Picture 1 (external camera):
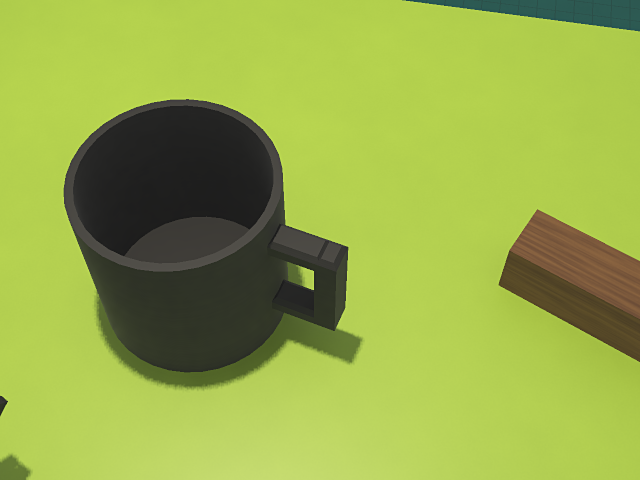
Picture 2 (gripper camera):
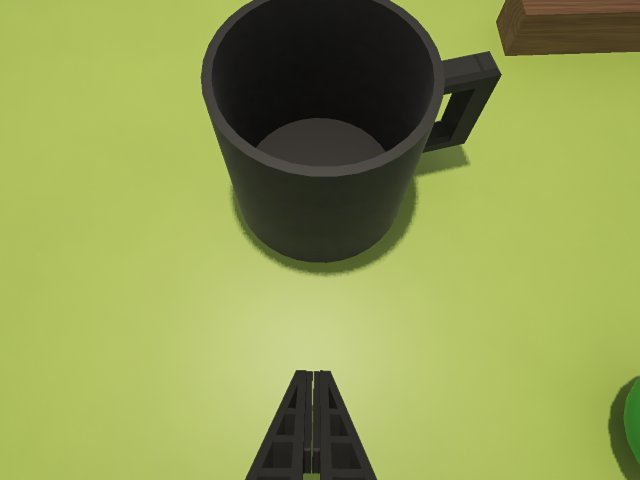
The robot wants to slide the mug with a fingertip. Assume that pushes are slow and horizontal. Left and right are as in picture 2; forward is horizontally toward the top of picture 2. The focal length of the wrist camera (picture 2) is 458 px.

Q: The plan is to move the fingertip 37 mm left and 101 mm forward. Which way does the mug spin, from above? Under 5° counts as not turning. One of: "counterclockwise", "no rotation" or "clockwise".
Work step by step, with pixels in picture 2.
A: The push goes from [313, 380] to [222, 118].
In picture 2, it goes mostly up.
The center of mass is at [333, 145]. Projected to the push's height, it's at [335, 124].
The push's line passes left of the center of mass.
Pushing up, left of the center of mass, turns it clockwise.
Answer: clockwise

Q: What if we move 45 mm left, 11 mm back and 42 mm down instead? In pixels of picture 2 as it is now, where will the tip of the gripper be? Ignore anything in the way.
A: [198, 419]

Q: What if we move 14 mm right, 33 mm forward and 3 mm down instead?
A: [353, 285]

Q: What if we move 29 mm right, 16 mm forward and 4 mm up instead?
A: [401, 327]
